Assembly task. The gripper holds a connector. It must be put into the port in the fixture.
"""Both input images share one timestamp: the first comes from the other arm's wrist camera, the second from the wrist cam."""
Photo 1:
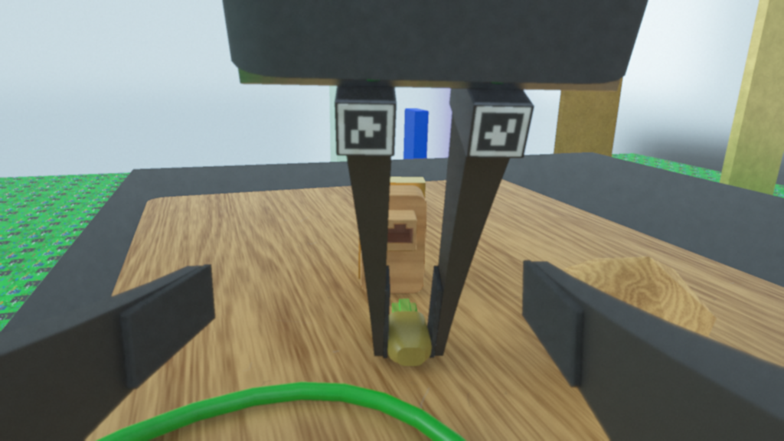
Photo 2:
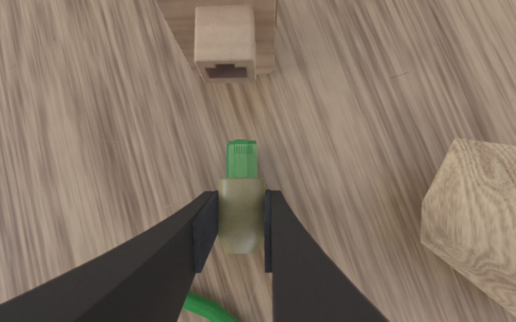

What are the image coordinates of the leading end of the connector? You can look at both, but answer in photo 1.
[403, 308]
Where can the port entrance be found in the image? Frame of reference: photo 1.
[399, 235]
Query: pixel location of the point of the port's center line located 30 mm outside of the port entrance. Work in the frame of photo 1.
[404, 257]
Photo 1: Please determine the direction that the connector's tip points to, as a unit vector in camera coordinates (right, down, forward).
[-0.05, -0.29, 0.96]
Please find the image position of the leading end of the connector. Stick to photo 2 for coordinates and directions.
[242, 142]
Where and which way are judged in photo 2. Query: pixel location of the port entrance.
[226, 72]
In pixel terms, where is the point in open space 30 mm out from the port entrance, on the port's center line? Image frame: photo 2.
[226, 167]
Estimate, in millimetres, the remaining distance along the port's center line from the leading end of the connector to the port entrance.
15 mm
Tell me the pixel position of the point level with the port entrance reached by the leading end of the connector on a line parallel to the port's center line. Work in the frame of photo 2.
[242, 108]
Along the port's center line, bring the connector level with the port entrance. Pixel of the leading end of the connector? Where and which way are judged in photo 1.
[401, 295]
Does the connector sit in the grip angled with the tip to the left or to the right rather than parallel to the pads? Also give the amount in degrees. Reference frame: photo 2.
0 degrees
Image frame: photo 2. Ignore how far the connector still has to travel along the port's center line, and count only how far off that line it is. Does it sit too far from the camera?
Yes.
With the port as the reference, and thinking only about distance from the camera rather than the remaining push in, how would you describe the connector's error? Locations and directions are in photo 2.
Further from the camera than the target
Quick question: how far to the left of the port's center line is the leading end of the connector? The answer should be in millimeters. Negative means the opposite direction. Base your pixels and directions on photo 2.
-5
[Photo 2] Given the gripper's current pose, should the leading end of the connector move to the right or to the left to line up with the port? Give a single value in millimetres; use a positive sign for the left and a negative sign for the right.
5
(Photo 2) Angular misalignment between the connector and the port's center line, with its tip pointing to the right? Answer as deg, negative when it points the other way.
0
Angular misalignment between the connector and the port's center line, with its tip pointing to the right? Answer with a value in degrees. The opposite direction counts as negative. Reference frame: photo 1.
0
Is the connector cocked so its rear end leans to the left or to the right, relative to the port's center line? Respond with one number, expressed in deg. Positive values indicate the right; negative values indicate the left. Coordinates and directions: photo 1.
0
